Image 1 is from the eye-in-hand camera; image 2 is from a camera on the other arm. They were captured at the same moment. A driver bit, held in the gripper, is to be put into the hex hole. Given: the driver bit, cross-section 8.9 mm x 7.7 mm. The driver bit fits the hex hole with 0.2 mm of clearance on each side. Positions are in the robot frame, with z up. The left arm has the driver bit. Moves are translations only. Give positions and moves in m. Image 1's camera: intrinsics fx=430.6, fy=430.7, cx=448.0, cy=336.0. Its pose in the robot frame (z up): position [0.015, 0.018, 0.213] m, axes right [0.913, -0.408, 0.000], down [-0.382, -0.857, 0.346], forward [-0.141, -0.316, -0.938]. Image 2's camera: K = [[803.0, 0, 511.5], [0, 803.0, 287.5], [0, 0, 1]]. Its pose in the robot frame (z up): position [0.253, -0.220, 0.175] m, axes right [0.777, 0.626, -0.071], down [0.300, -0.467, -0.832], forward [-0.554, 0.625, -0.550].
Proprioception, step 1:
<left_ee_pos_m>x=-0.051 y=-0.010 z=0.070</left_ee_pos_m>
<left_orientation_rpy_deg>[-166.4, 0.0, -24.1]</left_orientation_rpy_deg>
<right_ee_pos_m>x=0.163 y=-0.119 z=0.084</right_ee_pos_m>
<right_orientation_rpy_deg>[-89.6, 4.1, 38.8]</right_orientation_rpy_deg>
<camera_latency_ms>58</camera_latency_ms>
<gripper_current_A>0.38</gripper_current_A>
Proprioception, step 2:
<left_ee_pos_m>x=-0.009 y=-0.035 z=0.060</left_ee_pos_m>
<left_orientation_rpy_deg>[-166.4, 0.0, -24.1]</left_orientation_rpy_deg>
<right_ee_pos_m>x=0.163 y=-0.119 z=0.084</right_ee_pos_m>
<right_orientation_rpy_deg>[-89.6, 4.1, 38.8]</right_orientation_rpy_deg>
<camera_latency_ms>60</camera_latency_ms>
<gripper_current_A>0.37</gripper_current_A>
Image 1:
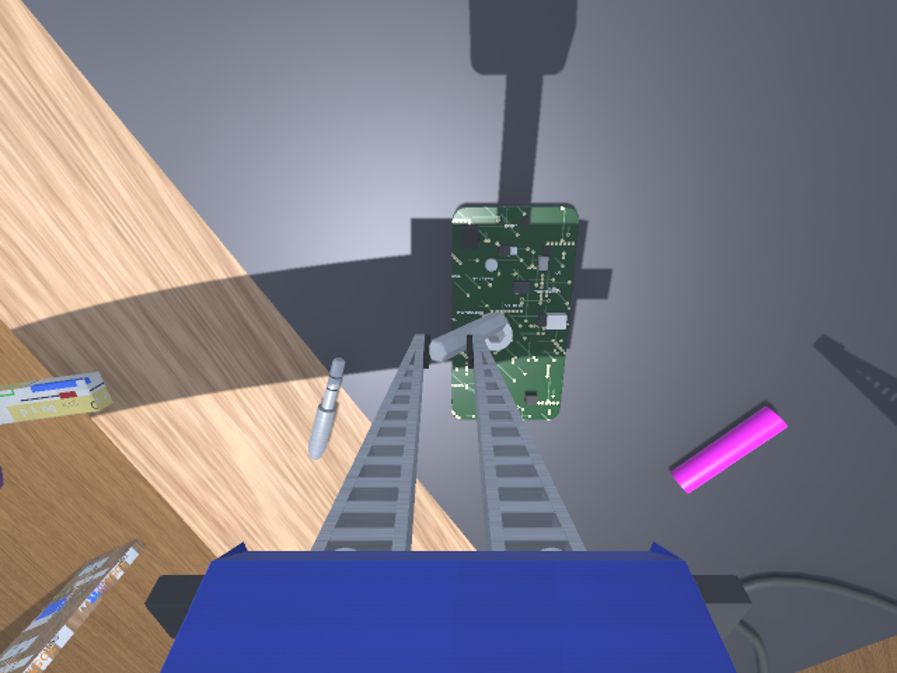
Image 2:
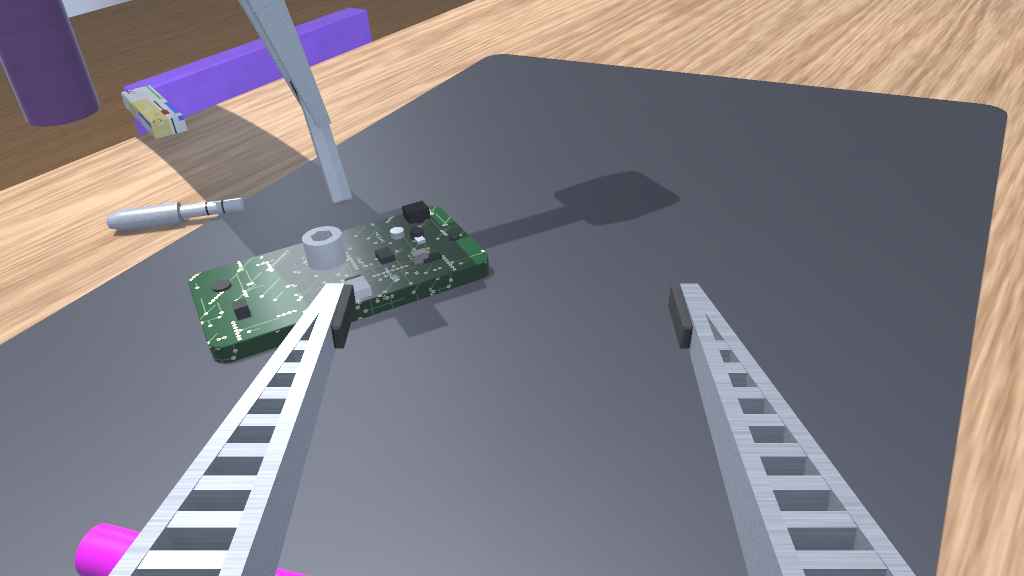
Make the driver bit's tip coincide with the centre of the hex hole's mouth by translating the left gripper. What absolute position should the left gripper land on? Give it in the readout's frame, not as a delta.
x=-0.013 y=-0.045 z=0.048
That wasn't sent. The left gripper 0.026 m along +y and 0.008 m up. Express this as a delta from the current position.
x=0.000 y=0.026 z=0.008
